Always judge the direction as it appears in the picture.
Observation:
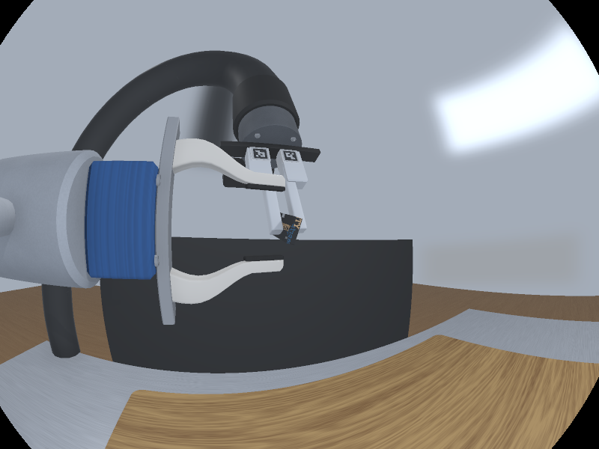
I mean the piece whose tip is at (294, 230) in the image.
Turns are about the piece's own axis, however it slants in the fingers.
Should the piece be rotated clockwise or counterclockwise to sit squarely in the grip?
counterclockwise
